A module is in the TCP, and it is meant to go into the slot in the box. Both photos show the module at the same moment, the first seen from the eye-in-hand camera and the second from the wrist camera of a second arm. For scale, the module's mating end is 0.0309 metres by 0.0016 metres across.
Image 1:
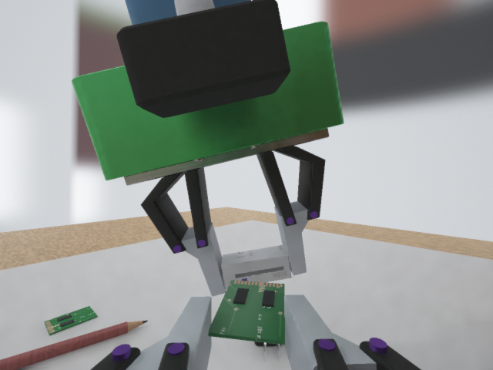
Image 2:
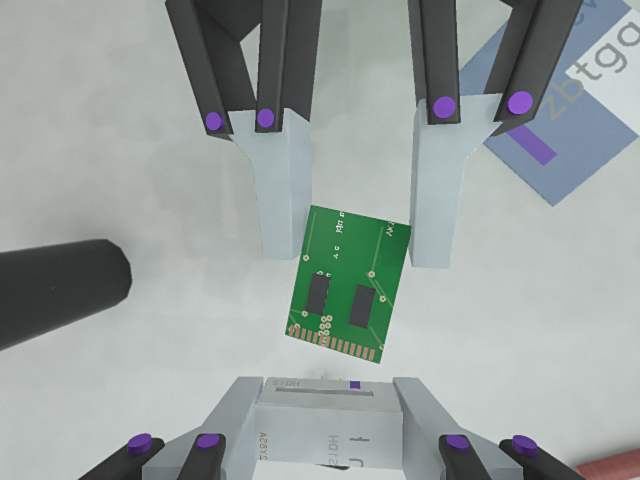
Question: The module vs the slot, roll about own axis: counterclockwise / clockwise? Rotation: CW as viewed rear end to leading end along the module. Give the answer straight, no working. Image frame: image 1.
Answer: clockwise
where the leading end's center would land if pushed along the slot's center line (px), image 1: (255, 270)
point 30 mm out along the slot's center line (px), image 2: (323, 299)
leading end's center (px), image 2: (331, 348)
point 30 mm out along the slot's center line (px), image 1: (265, 301)
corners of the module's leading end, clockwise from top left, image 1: (231, 279), (284, 283), (284, 286), (231, 282)
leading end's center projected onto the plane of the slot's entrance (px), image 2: (330, 394)
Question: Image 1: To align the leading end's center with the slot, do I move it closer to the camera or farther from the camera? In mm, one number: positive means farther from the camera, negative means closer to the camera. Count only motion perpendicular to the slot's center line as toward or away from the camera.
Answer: 2
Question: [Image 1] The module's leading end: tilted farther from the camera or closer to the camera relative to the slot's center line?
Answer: farther
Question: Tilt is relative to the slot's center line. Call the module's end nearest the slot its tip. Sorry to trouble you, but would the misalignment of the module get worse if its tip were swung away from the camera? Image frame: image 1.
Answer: Yes
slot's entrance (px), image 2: (323, 391)
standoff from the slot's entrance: 15 mm
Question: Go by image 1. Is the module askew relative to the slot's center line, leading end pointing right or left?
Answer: right
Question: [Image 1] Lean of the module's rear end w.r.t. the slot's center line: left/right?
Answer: left
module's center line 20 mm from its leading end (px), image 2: (344, 287)
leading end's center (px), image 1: (257, 283)
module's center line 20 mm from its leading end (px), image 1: (252, 303)
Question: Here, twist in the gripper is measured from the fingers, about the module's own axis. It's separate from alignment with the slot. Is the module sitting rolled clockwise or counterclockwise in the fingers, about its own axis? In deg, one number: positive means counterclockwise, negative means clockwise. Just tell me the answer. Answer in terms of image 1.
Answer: 0
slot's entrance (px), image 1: (259, 272)
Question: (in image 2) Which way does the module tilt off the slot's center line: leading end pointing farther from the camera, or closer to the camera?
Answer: farther
